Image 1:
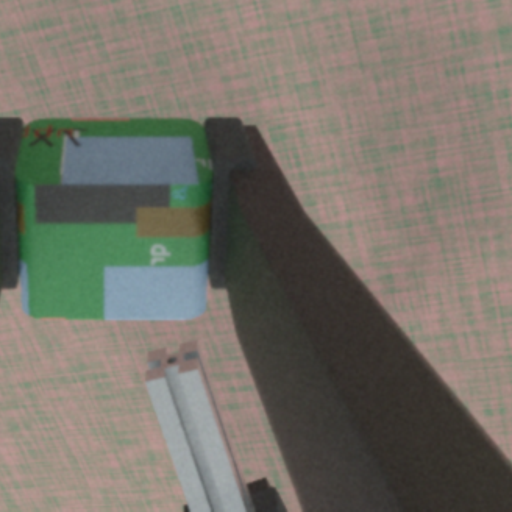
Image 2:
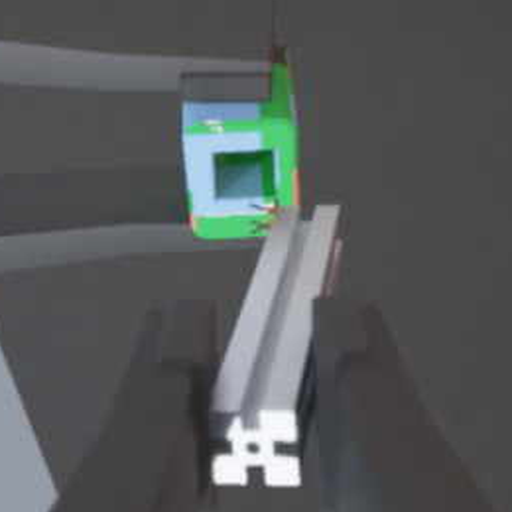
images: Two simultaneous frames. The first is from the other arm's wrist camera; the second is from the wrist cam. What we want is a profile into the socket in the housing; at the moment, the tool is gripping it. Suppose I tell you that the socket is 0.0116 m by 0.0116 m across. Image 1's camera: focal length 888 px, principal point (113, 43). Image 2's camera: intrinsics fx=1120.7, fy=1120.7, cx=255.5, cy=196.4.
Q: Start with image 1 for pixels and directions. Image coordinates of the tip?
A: (172, 360)

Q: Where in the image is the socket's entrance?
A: (124, 278)

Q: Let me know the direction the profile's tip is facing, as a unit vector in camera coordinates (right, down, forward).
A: [-0.31, -0.93, -0.18]

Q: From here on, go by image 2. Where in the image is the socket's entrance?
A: (245, 176)

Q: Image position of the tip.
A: (310, 233)

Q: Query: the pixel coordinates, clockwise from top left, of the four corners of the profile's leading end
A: (278, 205), (339, 205), (342, 260), (282, 260)

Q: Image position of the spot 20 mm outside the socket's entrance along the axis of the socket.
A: (249, 250)

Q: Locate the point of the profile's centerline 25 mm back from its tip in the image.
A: (291, 306)

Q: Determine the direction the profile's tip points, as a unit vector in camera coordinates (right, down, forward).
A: [0.16, -0.39, 0.91]

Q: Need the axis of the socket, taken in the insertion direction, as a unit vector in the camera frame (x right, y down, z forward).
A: [-0.04, -0.66, 0.75]

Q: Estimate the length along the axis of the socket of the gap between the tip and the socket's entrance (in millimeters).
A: 26.2

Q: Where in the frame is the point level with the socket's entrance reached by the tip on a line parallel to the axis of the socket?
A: (298, 135)

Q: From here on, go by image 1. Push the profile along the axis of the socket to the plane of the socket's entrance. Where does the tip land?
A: (175, 242)

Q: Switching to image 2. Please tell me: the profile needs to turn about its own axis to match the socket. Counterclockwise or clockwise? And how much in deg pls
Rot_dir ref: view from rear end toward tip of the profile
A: 4 deg clockwise

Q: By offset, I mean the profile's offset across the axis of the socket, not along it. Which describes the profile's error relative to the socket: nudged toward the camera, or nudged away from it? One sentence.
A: It's nudged toward the camera.

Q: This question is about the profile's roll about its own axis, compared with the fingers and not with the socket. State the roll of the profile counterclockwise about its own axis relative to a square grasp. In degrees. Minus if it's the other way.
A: +3

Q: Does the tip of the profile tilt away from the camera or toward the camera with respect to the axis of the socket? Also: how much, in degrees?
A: 19 deg away

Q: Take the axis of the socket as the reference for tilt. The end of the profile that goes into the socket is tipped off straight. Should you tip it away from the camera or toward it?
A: toward

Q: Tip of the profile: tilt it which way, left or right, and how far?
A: 10° to the left

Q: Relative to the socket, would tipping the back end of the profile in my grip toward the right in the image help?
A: Yes

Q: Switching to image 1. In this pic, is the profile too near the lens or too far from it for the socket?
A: Too far

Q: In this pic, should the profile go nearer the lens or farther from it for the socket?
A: Nearer

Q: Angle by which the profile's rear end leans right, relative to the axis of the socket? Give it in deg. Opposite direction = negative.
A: +19
